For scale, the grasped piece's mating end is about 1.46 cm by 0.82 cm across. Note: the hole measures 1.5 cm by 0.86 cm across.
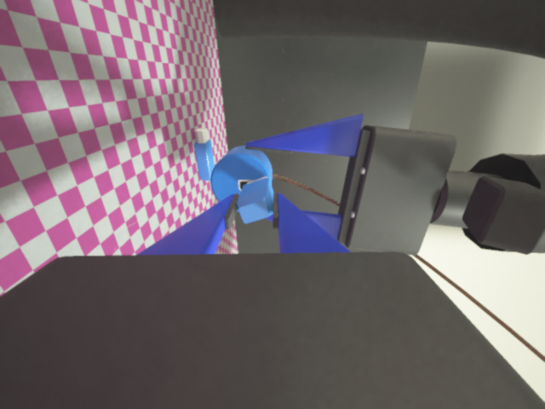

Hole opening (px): (250, 186)
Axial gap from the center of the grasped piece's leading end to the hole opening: 1.1 mm
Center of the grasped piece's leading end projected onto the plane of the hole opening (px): (259, 184)

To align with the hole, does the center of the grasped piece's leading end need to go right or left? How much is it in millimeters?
Left, 5.8 mm

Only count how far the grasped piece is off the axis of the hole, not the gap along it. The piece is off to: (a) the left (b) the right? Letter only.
b

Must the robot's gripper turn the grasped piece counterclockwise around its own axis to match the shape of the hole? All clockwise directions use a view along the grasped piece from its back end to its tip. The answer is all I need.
No

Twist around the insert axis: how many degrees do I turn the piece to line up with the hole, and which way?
17°, clockwise

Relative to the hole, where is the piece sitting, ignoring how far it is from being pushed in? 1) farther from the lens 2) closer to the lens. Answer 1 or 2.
2

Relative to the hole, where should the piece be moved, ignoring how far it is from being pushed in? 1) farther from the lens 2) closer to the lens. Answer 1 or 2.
1
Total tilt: 0 degrees
